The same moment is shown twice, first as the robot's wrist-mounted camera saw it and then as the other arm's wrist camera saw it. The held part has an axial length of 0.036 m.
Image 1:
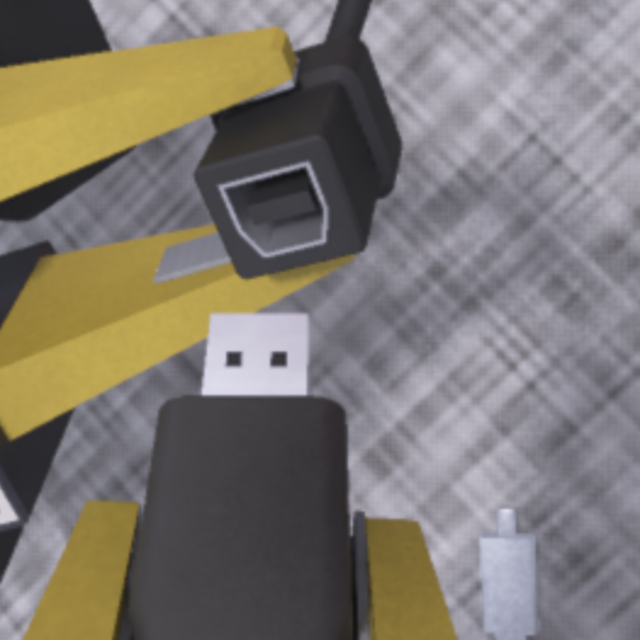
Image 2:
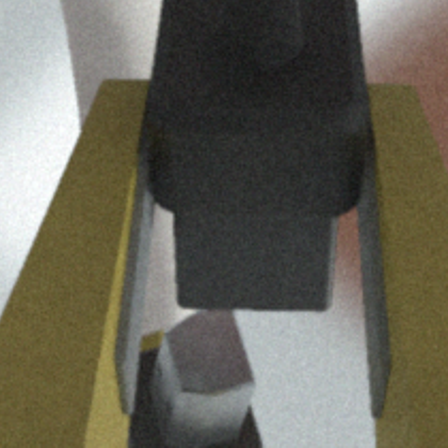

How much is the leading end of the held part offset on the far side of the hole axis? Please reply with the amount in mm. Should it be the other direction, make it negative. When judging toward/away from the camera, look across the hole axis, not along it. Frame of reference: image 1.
3.5
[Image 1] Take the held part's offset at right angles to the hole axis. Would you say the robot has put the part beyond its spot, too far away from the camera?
Yes
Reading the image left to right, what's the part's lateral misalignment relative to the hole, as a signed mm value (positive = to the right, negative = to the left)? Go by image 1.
+2.4 mm
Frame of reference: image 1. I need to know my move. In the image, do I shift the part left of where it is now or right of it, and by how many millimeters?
Left of it, 2.4 mm
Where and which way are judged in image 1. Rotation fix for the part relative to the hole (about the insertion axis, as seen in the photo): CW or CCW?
CCW
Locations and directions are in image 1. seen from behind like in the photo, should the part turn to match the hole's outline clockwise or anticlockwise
anticlockwise
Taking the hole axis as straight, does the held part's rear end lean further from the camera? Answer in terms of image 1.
Yes
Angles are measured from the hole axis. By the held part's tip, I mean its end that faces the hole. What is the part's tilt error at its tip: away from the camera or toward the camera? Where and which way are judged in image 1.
The tip is off by 4.7° toward the camera.
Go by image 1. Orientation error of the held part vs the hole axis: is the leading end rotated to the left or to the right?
Left
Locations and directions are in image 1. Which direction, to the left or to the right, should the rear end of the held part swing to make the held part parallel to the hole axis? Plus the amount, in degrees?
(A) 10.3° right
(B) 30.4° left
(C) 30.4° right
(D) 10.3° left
D
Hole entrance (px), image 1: [279, 212]
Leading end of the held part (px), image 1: [261, 344]
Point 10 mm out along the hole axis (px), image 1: [259, 266]
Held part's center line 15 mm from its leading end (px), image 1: [252, 481]
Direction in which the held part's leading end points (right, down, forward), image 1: [0.05, -0.60, 0.80]
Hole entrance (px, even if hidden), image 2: [255, 241]
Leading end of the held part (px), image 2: [209, 350]
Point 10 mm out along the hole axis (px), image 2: [253, 311]
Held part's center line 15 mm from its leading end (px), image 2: [186, 420]
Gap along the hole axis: 15.9 mm
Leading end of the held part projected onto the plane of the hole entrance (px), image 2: [207, 243]
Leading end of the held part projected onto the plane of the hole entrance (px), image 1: [292, 249]
